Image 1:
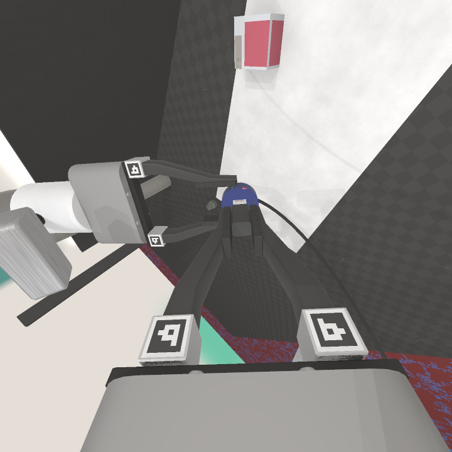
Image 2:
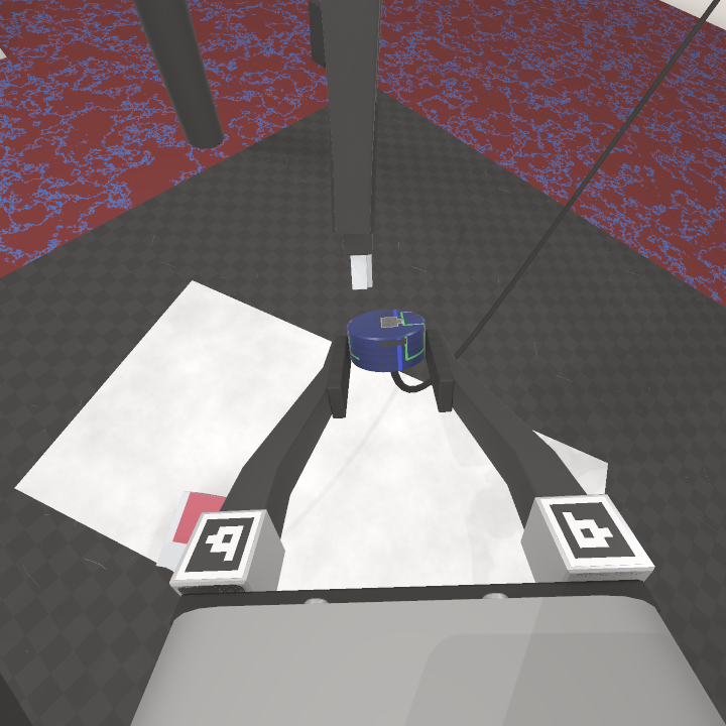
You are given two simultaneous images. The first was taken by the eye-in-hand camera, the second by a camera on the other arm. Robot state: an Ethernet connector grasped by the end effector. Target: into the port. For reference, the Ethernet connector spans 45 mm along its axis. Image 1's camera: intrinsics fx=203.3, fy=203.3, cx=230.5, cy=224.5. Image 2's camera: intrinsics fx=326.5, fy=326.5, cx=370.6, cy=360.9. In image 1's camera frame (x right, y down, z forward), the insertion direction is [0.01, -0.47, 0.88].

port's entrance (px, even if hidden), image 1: (240, 207)
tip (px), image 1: (239, 203)
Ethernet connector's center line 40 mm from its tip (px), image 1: (241, 225)
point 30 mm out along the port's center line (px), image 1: (240, 220)
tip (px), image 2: (360, 286)
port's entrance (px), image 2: (389, 321)
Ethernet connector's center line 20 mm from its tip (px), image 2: (358, 240)
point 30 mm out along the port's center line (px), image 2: (385, 258)
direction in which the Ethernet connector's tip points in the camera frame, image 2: [0.03, 0.88, 0.47]
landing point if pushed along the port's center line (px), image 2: (364, 323)
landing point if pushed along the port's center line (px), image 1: (239, 195)
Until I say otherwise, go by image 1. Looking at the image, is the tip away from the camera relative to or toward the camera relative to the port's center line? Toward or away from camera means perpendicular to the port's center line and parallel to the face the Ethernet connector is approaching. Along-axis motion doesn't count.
toward
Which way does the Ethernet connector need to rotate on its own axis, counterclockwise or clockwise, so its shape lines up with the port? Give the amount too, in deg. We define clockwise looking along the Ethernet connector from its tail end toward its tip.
0.0°
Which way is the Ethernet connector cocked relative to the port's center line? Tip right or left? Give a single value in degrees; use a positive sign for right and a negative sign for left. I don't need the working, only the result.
-0.2
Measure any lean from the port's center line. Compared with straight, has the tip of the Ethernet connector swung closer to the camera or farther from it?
closer
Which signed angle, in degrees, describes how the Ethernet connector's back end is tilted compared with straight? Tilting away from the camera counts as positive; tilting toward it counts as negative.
+3.0°
